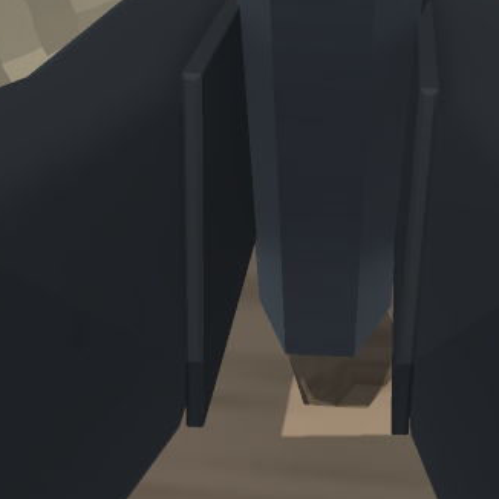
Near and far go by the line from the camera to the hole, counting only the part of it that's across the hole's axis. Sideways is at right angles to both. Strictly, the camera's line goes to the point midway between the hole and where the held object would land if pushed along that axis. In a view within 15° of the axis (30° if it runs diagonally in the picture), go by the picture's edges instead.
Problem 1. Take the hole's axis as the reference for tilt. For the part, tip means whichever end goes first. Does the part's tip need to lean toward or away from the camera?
It needs to lean toward the camera.

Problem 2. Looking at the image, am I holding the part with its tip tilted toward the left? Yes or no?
Yes

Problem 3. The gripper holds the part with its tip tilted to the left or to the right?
The tip is tilted to the left.

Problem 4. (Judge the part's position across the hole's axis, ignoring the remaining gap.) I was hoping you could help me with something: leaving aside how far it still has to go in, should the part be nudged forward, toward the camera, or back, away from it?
back

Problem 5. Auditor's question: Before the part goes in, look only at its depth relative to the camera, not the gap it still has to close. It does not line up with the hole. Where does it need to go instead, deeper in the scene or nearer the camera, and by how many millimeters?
Deeper in the scene, 3.0 mm

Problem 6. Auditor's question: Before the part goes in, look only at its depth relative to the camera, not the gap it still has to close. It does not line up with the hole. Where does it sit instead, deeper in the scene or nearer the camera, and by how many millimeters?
Nearer the camera, 3.0 mm

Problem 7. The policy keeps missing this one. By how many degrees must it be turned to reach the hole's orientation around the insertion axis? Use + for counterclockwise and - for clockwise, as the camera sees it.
-8°
